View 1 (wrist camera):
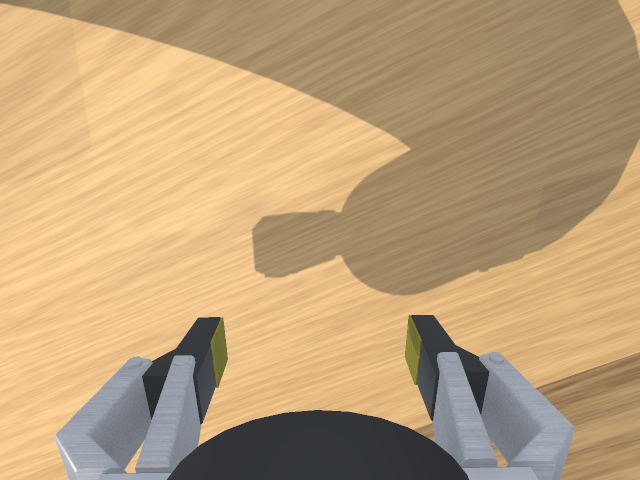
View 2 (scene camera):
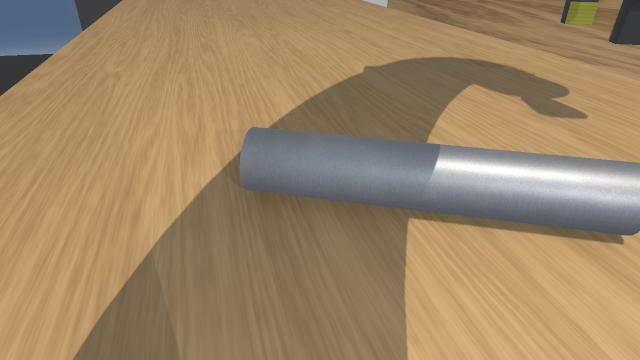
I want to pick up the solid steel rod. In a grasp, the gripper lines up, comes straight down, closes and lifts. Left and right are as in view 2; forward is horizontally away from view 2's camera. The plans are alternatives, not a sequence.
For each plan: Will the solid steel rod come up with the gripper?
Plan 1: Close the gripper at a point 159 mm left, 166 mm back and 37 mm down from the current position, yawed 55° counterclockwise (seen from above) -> No
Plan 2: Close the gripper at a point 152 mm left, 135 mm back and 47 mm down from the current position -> Yes
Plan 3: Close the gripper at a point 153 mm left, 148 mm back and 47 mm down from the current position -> Yes
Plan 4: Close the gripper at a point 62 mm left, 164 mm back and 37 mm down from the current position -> No
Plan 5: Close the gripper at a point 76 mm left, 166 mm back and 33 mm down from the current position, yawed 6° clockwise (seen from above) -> No
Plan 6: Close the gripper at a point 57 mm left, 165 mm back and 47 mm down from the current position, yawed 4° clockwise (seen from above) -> No
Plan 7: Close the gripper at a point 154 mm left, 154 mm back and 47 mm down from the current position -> Yes
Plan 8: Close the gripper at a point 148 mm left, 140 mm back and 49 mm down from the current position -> Yes
